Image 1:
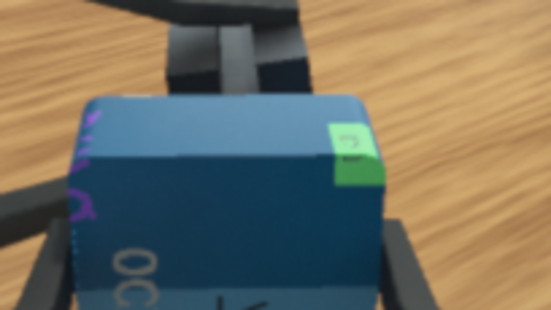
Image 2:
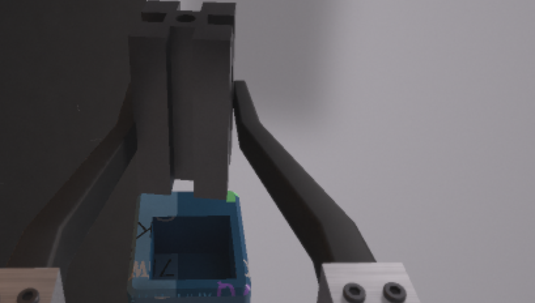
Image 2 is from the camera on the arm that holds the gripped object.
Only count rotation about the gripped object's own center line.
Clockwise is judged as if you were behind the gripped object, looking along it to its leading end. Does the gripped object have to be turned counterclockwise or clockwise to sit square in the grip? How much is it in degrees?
Counterclockwise, 8 degrees
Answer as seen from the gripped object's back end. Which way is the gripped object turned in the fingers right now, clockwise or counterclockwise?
Clockwise
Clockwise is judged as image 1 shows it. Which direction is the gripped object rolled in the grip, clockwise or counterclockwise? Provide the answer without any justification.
Counterclockwise
